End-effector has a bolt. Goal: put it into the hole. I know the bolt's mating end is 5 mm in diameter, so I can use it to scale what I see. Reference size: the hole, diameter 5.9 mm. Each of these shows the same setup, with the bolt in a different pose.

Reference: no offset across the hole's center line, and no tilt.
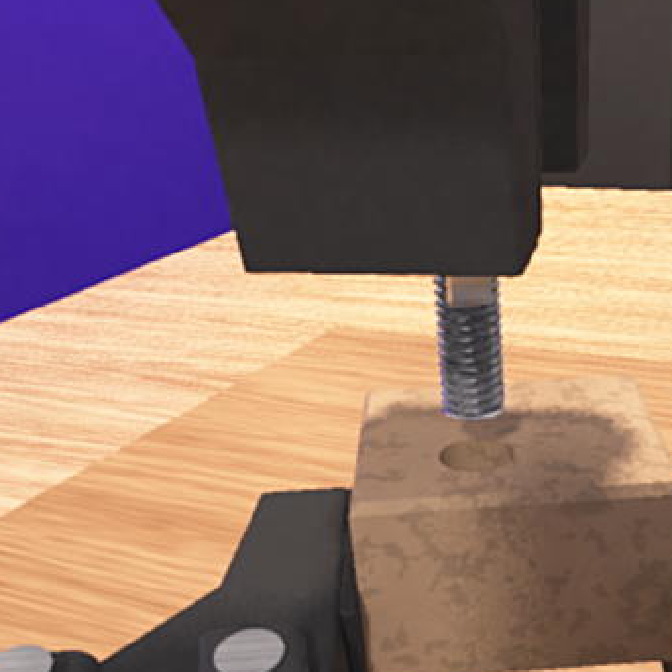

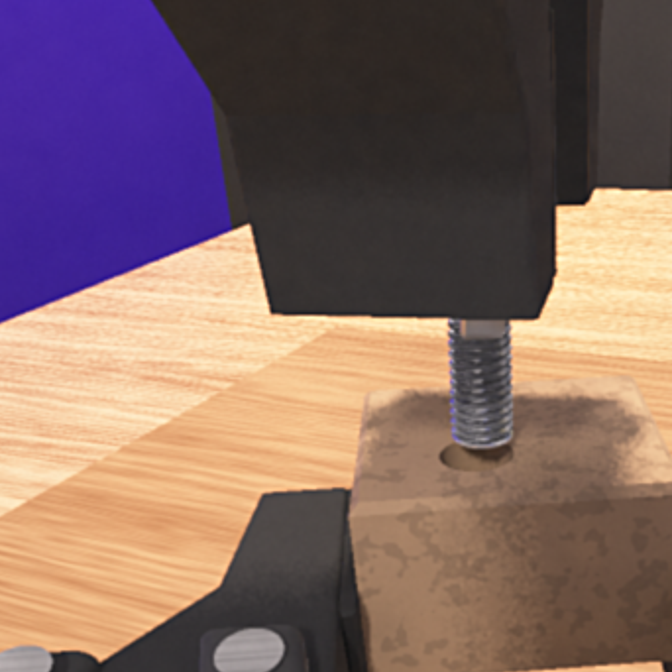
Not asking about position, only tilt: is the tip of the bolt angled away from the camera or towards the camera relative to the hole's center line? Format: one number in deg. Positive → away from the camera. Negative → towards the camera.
0.2
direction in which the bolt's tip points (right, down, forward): [0.01, 0.88, 0.48]

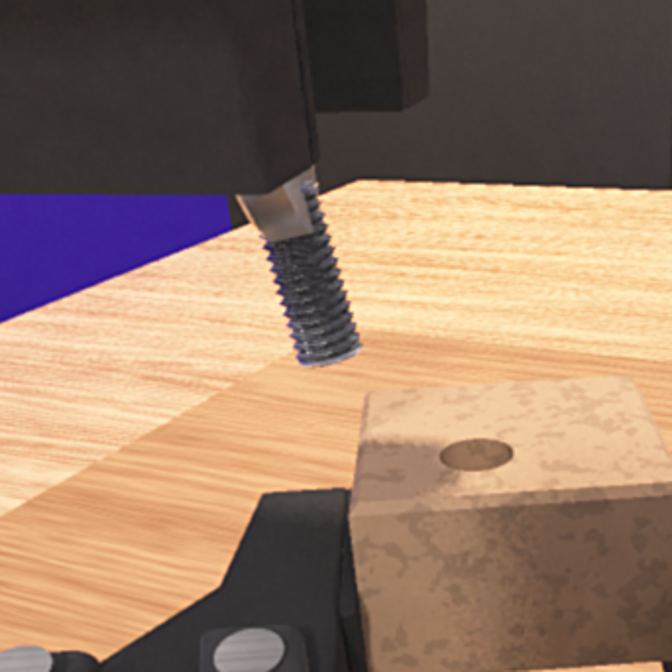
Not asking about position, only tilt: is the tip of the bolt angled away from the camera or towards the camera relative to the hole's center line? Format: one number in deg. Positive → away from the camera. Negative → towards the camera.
-5.0
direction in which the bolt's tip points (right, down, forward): [0.21, 0.89, 0.41]

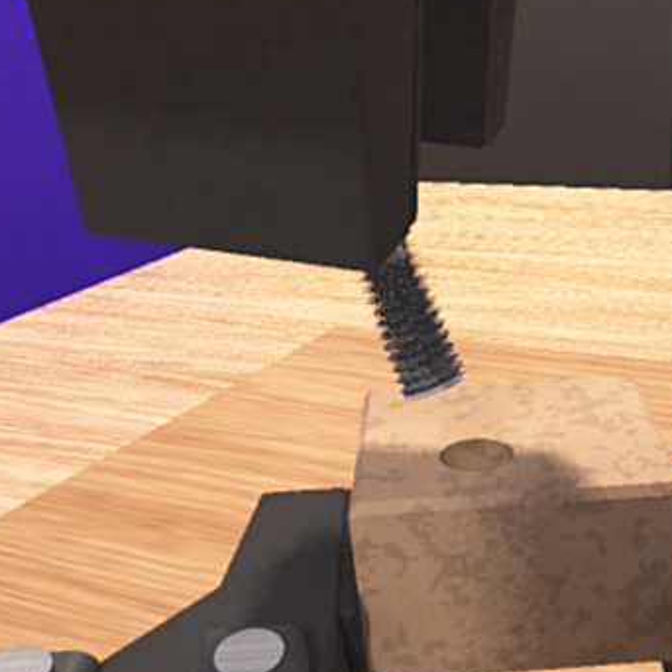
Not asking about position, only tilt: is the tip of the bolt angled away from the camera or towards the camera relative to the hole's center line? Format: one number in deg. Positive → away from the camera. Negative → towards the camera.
-12.8
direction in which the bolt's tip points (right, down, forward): [0.35, 0.90, 0.27]

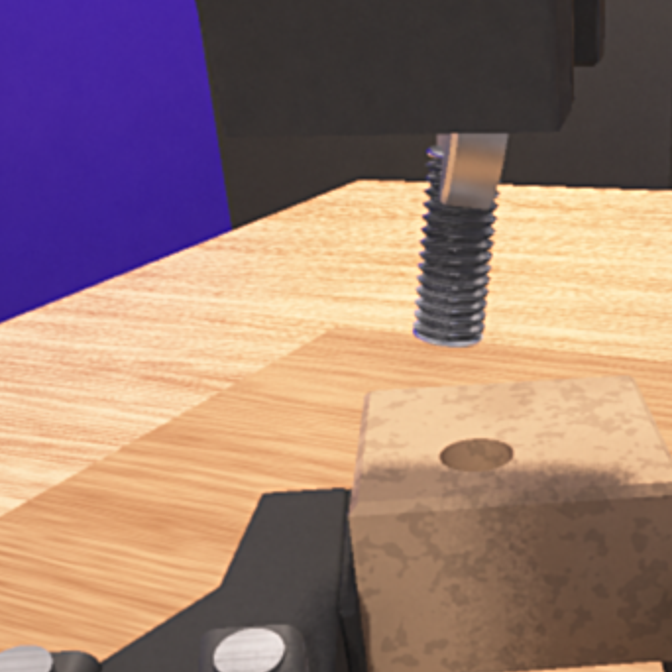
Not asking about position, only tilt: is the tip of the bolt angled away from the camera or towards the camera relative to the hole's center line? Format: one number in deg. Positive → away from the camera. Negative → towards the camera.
-2.7
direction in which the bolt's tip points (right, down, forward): [-0.12, 0.90, 0.42]

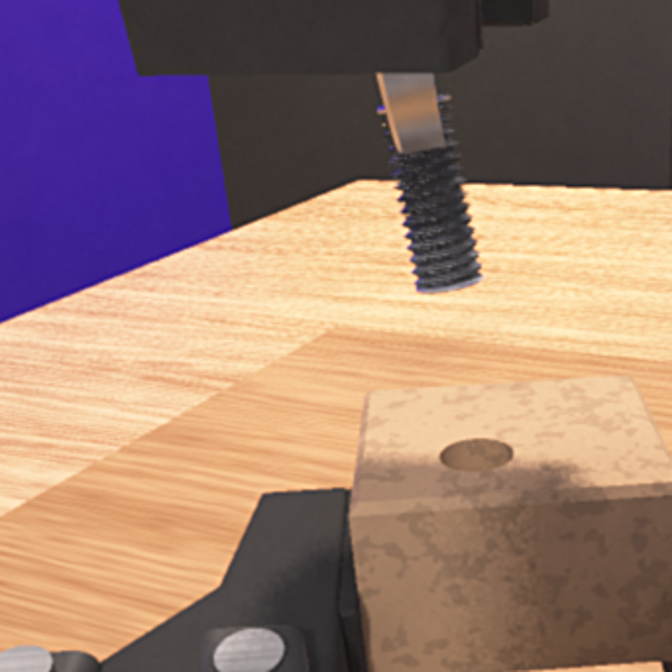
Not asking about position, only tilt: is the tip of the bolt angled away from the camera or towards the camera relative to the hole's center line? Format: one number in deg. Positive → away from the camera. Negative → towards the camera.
-7.0
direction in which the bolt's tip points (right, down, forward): [0.18, 0.91, 0.37]

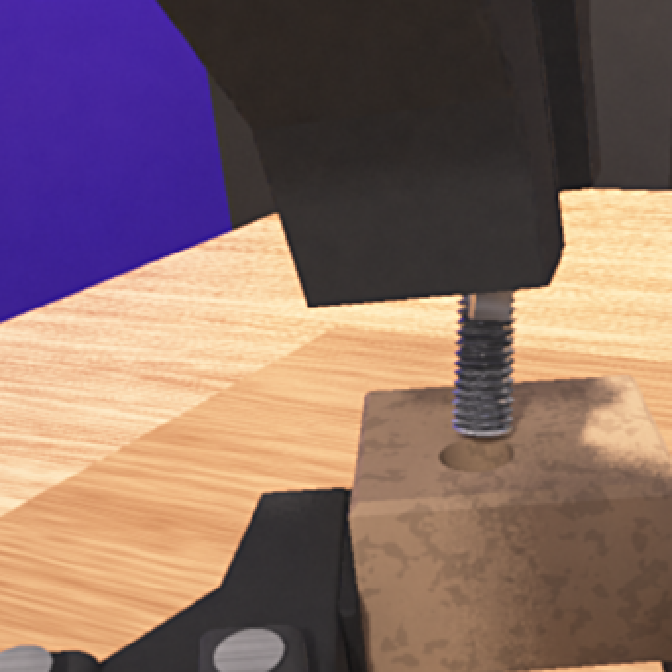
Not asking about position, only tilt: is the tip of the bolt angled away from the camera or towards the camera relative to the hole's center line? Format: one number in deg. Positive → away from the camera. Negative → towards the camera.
-12.8
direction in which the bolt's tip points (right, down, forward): [-0.05, 0.96, 0.27]

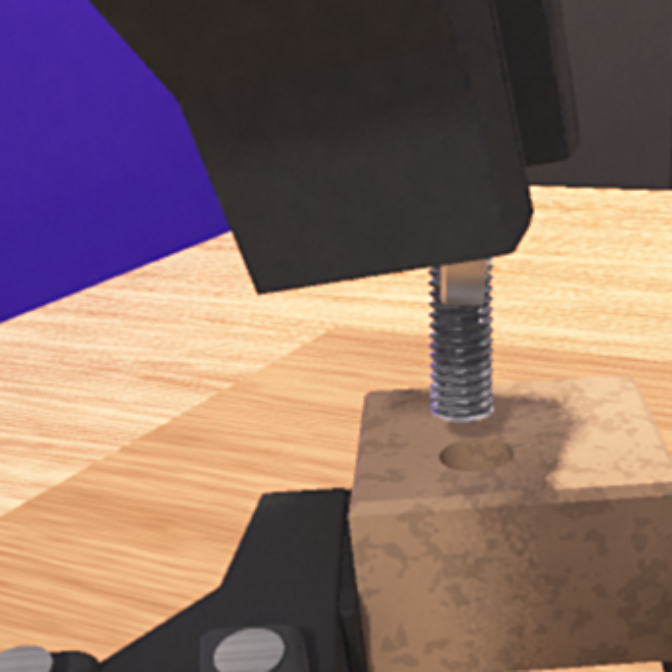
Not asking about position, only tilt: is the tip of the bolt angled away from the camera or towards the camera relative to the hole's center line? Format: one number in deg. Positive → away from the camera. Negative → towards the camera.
-4.7
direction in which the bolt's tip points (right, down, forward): [-0.01, 0.92, 0.40]
